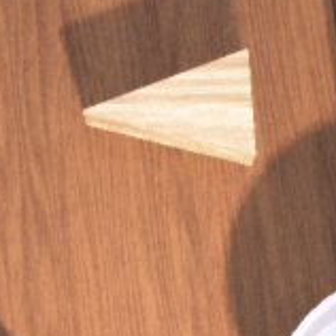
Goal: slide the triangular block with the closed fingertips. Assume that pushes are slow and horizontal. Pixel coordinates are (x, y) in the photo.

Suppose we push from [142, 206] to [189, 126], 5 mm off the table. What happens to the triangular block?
It slides along with almost no turn.
